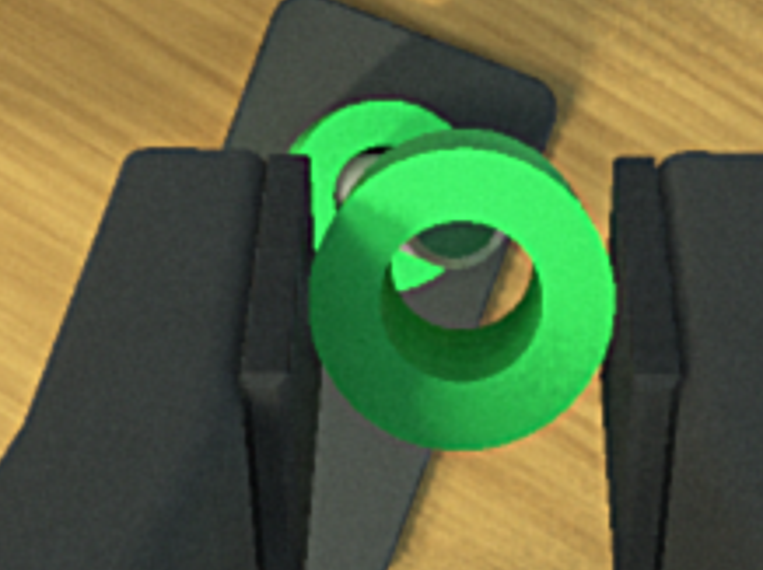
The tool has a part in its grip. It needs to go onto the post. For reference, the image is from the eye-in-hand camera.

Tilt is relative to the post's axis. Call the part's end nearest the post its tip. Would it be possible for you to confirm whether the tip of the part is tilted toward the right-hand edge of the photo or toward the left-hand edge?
It is tilted toward the right-hand edge.

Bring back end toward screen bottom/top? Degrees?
Toward screen top, 4°

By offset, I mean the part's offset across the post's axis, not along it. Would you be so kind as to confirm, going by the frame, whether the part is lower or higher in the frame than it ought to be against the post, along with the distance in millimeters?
Lower, 2.7 mm
